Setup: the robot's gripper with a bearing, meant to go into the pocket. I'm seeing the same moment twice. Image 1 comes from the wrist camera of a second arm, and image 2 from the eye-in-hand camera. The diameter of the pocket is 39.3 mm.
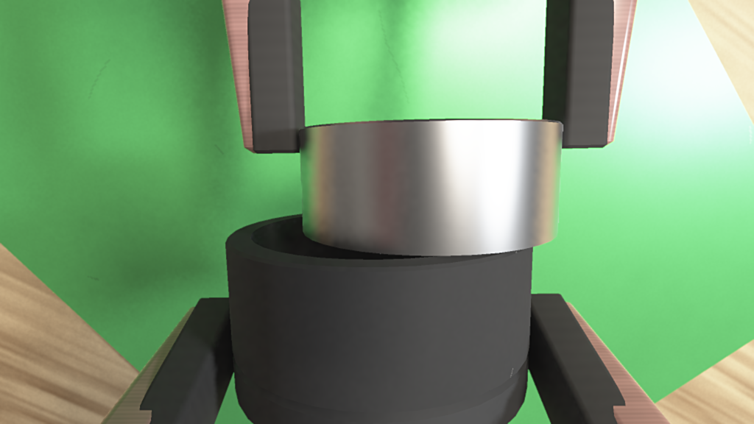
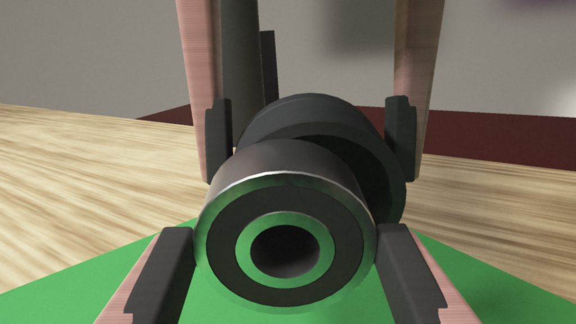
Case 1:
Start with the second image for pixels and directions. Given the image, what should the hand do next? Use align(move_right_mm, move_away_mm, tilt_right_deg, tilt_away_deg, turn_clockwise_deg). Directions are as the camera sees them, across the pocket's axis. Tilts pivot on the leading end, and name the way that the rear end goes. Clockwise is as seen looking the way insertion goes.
align(7.7, -0.1, 0, 0, 0)
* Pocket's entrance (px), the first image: (378, 228)
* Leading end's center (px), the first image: (425, 225)
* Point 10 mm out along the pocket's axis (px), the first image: (377, 165)
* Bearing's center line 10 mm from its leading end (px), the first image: (426, 163)
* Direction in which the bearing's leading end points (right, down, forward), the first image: [0.02, 0.99, 0.14]
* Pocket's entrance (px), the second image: (314, 206)
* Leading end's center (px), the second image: (284, 209)
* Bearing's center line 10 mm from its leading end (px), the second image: (284, 235)
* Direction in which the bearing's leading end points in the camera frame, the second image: [-0.01, -0.45, 0.89]
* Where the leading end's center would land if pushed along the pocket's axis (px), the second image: (284, 209)
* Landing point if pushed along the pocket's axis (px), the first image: (425, 226)
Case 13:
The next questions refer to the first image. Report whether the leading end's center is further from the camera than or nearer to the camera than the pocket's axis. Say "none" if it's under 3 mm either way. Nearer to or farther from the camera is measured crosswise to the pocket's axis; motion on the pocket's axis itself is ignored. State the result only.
none
